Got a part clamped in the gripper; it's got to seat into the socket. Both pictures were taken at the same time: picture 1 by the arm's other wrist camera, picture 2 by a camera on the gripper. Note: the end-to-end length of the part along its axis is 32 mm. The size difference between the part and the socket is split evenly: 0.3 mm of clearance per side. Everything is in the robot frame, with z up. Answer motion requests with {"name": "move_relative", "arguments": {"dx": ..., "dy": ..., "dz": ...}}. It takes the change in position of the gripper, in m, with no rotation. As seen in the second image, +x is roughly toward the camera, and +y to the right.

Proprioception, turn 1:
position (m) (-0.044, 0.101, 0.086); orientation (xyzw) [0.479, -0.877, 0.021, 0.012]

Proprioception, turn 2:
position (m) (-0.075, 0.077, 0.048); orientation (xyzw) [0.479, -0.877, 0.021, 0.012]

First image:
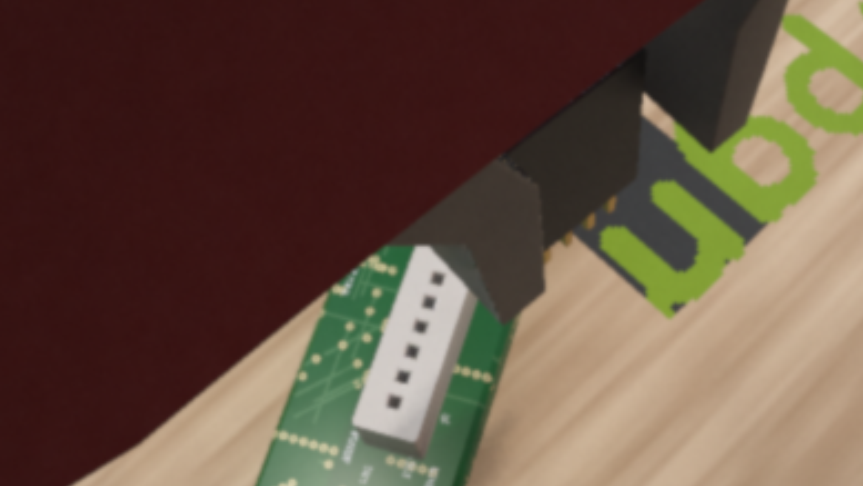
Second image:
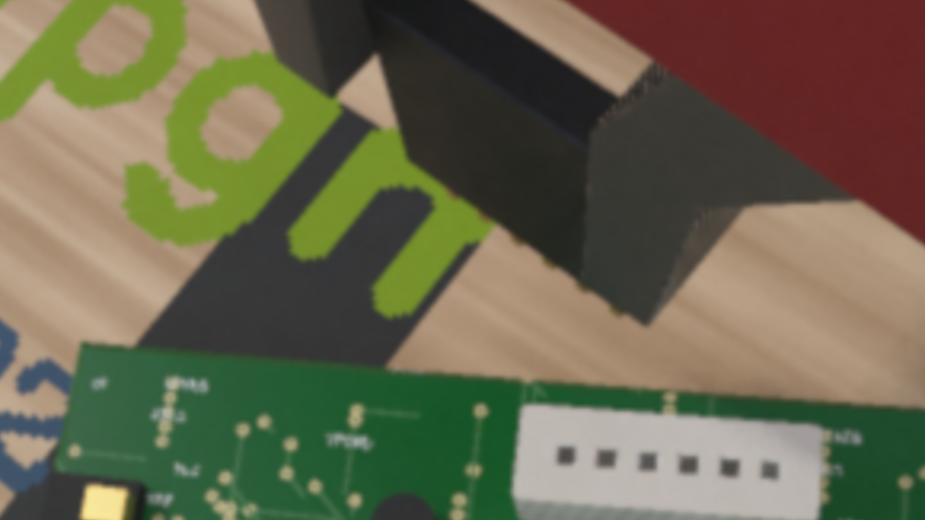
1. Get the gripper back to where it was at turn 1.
{"name": "move_relative", "arguments": {"dx": 0.031, "dy": 0.024, "dz": 0.038}}
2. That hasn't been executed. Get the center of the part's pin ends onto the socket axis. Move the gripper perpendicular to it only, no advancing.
{"name": "move_relative", "arguments": {"dx": 0.015, "dy": 0.012, "dz": 0.000}}
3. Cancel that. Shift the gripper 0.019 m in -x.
{"name": "move_relative", "arguments": {"dx": -0.019, "dy": 0.000, "dz": 0.000}}
